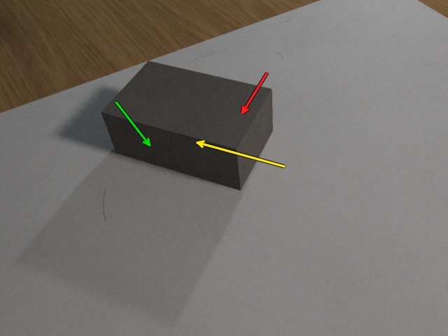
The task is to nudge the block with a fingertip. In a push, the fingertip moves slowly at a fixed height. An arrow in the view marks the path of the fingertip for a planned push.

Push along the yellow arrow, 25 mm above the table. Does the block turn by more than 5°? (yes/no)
yes
